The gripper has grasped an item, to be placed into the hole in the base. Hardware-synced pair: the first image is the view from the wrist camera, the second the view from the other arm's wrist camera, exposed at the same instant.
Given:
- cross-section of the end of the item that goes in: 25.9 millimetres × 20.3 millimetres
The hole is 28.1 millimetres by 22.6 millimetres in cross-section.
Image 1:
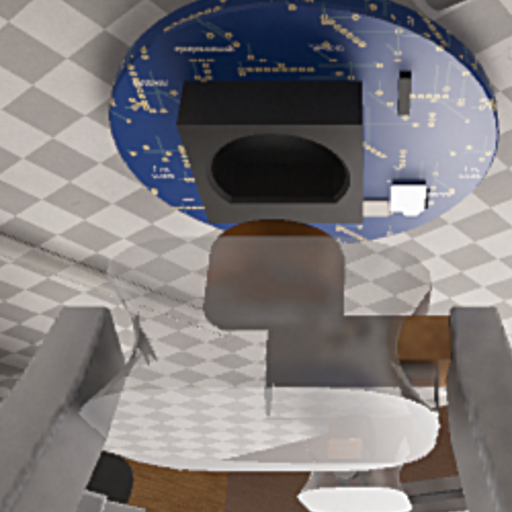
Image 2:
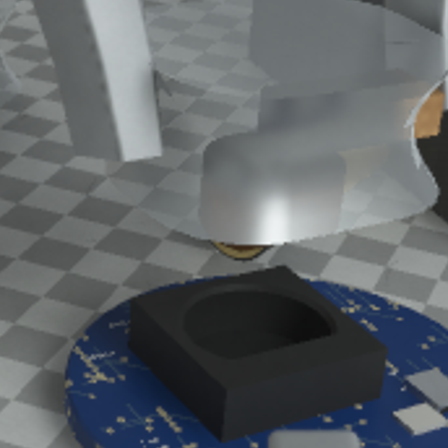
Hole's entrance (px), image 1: (278, 178)
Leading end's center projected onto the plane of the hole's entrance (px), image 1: (284, 172)
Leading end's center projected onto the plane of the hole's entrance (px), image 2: (257, 315)
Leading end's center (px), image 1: (278, 252)
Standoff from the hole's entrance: 19.1 mm
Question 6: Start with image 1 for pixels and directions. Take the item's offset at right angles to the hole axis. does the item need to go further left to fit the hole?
yes
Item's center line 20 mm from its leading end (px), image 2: (279, 125)
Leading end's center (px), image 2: (267, 225)
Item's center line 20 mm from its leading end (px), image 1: (271, 349)
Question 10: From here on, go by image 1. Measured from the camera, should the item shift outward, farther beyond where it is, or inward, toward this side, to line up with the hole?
Outward
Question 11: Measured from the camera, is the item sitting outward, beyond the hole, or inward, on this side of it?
Inward
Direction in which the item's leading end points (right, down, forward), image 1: [0.00, -0.85, 0.53]
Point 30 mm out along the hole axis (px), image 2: (274, 177)
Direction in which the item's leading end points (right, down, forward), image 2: [-0.10, 0.87, 0.47]
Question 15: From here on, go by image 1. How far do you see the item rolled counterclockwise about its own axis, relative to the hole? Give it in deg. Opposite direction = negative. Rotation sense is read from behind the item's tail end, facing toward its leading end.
0
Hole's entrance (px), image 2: (258, 322)
